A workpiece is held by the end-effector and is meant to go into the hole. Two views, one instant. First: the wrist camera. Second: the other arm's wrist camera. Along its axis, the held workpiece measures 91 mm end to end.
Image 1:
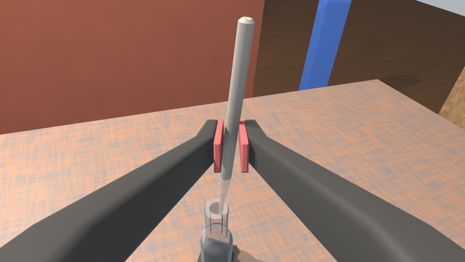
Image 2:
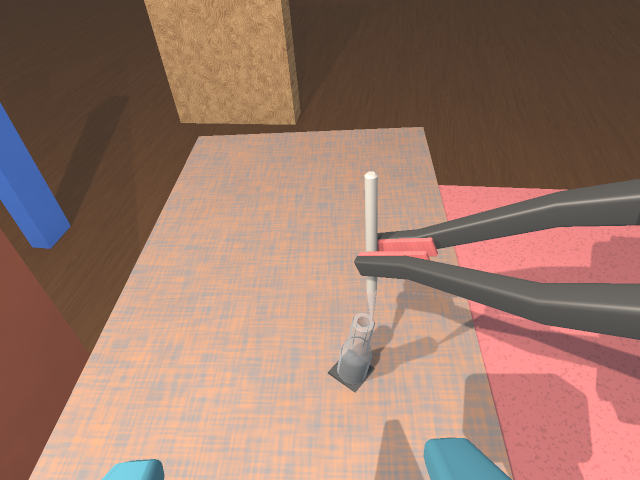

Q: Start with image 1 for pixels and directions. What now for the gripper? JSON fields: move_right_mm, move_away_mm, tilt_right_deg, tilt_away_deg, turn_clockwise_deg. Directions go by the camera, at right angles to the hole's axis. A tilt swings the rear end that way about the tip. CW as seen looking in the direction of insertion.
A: {"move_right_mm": -1.8, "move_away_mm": 3.9, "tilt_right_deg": -5, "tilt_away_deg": -11, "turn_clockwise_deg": 0}
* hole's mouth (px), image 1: (216, 208)
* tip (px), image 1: (220, 213)
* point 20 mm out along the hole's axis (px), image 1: (216, 184)
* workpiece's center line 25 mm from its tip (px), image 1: (225, 175)
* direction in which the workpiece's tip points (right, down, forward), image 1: [-0.11, 0.82, 0.56]
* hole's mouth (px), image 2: (363, 321)
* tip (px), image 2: (371, 320)
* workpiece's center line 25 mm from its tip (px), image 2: (371, 287)
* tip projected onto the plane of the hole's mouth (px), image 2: (371, 321)
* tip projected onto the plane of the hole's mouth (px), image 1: (220, 215)
